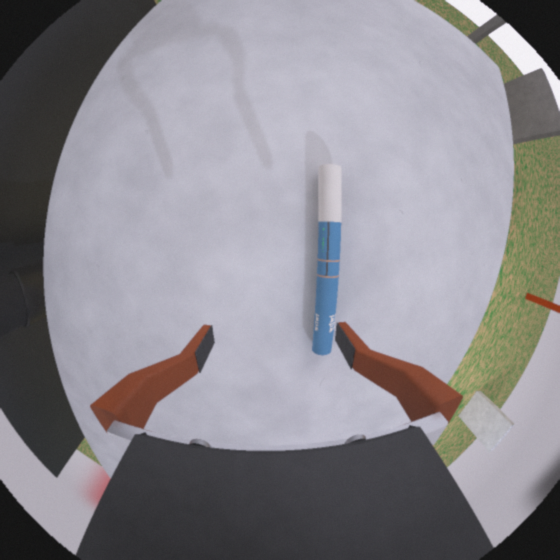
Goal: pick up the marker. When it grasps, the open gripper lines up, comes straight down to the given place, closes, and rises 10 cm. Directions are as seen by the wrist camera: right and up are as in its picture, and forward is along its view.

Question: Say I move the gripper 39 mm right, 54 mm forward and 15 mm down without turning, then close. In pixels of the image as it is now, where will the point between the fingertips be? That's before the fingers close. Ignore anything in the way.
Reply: [325, 334]

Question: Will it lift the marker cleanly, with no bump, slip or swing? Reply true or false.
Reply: true

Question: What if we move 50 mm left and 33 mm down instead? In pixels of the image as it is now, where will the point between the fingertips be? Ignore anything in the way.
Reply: [192, 381]

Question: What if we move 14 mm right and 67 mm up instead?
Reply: [300, 209]

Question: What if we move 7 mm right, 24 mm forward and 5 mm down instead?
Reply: [286, 332]

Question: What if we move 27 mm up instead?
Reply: [274, 284]

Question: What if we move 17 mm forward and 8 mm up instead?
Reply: [275, 315]

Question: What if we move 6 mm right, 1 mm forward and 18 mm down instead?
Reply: [285, 364]

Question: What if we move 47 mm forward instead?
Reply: [276, 318]

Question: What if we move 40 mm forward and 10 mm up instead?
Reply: [276, 307]
